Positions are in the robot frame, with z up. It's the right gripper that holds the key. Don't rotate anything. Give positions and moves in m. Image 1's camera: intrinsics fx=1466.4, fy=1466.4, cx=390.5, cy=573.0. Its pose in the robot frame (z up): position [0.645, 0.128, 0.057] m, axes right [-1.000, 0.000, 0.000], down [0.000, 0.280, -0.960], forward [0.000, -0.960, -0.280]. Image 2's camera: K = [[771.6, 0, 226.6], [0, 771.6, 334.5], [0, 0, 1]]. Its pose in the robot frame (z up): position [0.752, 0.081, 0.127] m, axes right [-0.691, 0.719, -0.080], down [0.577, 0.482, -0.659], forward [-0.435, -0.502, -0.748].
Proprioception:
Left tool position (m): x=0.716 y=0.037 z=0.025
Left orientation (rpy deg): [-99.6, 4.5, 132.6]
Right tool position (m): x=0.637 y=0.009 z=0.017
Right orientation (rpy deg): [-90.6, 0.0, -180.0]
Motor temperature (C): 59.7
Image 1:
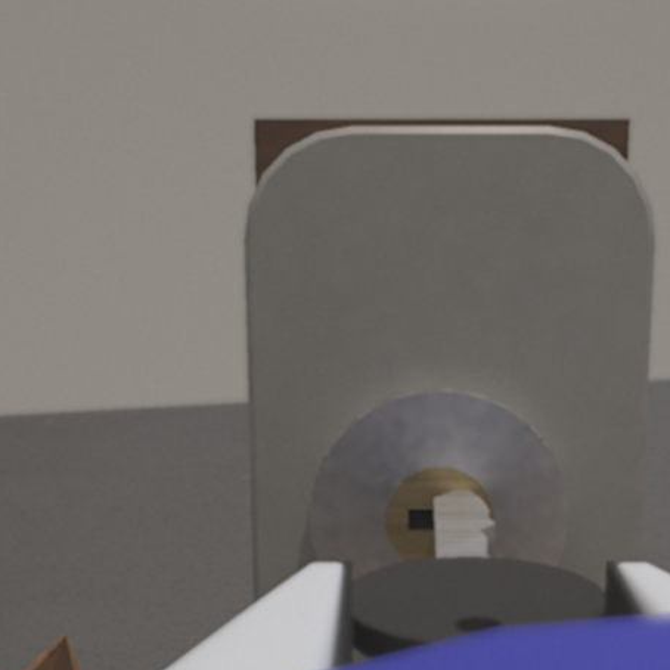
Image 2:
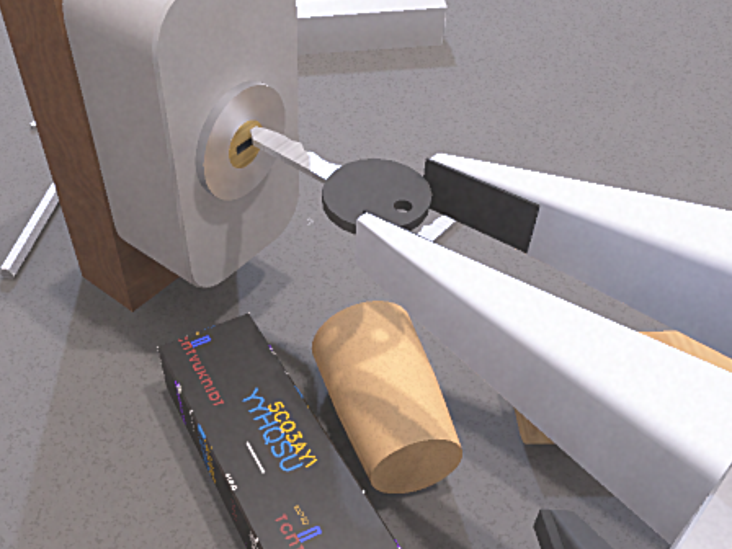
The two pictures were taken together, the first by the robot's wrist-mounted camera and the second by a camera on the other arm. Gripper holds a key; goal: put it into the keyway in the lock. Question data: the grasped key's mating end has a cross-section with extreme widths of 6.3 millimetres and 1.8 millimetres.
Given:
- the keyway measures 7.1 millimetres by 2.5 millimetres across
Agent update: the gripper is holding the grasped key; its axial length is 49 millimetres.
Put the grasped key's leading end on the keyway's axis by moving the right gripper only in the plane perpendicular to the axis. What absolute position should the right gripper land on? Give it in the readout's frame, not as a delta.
x=0.639 y=0.009 z=0.014

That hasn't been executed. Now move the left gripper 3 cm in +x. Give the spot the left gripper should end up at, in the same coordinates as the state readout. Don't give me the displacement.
x=0.746 y=0.037 z=0.025

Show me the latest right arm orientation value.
[-90.6, 0.0, -180.0]
